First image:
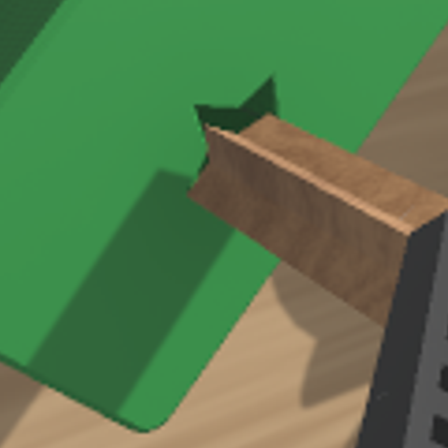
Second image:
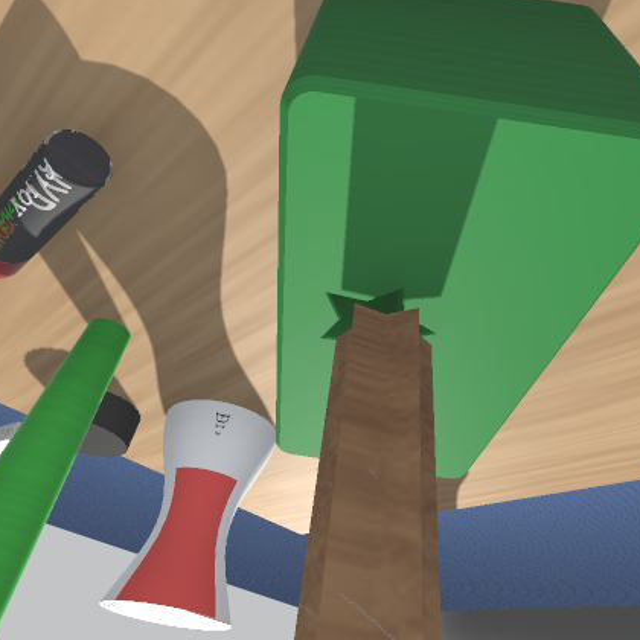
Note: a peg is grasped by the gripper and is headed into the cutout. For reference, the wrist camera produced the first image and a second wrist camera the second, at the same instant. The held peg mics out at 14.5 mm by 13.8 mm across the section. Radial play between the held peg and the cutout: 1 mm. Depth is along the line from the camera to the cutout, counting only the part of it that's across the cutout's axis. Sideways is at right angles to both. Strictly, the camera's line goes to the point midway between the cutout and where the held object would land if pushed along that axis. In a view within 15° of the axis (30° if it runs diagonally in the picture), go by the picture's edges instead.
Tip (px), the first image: [238, 167]
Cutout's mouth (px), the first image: [246, 147]
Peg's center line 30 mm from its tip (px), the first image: [374, 245]
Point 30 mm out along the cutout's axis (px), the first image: [380, 219]
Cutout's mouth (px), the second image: [373, 324]
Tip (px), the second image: [384, 332]
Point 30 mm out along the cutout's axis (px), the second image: [357, 535]
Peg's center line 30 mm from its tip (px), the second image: [371, 565]
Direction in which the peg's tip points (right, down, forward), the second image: [0.11, -0.70, 0.71]
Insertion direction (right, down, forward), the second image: [0.11, -0.70, 0.71]
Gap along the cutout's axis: 3.3 mm
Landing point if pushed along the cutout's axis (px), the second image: [385, 314]
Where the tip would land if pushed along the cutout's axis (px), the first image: [225, 159]

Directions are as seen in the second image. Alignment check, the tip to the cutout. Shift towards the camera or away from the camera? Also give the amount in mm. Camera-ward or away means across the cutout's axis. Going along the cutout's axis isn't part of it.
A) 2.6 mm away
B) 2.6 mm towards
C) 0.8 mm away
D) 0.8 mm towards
A

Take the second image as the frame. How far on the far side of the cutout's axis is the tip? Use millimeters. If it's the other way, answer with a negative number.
-2.6

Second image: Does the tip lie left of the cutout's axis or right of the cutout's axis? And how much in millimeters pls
Right, 1.8 mm

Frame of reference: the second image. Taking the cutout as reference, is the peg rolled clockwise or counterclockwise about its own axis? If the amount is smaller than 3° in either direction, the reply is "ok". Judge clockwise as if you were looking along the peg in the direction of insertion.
Clockwise

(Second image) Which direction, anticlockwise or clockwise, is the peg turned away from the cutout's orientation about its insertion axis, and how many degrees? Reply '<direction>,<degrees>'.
clockwise,11
